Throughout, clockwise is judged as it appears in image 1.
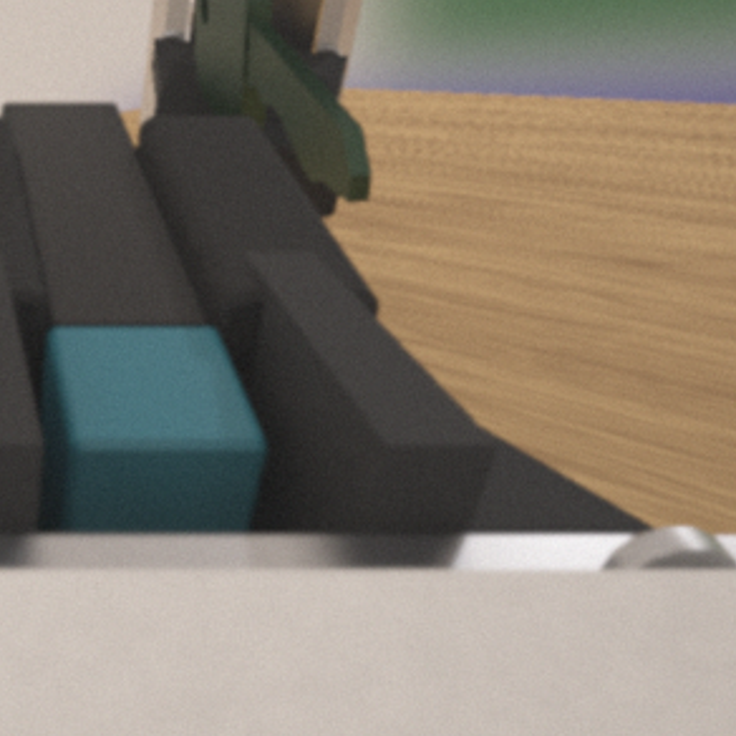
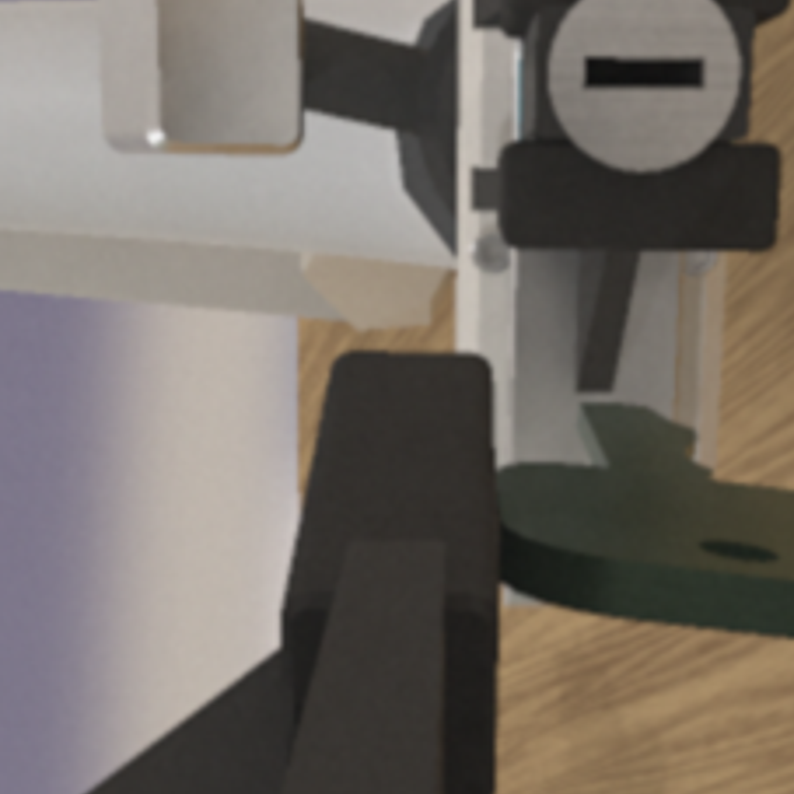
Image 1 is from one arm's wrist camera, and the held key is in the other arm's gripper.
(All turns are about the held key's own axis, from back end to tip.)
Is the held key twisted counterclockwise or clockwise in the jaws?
Counterclockwise
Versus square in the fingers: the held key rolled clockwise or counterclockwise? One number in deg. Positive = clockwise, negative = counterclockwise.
-6
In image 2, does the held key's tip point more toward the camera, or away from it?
Away
